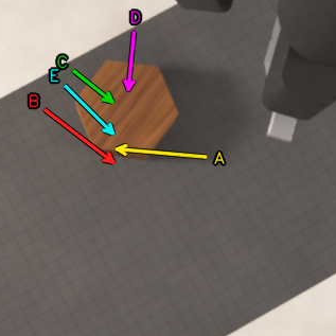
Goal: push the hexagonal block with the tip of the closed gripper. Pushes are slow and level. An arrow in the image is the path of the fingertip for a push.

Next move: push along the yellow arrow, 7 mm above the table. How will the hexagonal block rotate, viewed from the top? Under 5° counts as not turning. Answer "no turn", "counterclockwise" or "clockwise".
clockwise
